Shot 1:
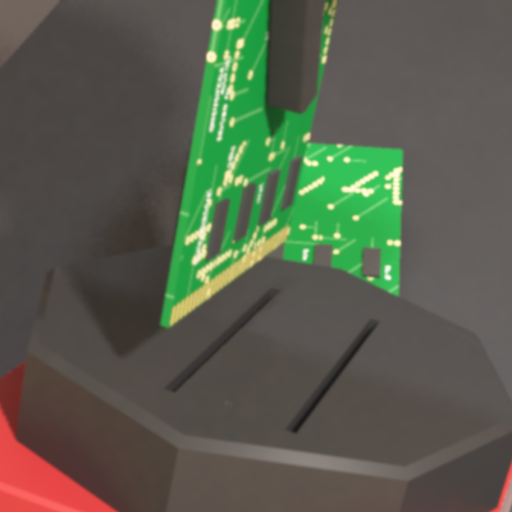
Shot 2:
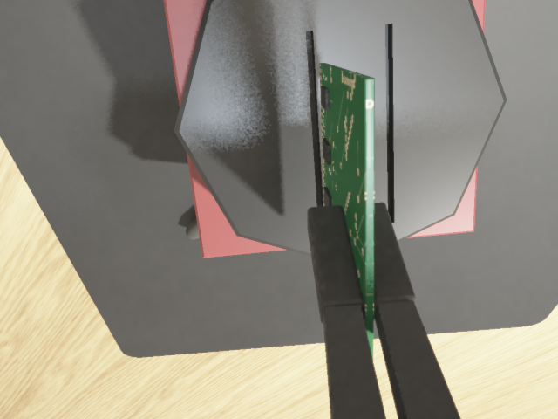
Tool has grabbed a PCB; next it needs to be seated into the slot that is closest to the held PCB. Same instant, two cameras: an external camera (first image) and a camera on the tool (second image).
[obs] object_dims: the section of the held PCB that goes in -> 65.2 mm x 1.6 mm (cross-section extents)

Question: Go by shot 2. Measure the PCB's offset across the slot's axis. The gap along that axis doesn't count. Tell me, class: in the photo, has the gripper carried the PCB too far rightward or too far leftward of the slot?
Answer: It has carried it too far rightward.

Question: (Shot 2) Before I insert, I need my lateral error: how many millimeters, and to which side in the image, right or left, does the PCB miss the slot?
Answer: 1.3 mm, right

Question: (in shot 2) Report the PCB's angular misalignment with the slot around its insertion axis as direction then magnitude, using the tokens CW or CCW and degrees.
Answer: CW 1.6

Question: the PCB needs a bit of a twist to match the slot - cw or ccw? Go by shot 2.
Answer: ccw

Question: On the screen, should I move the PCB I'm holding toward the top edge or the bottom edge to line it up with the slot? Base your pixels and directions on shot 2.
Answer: top

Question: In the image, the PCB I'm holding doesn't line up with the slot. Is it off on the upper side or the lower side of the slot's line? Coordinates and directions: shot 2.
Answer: lower
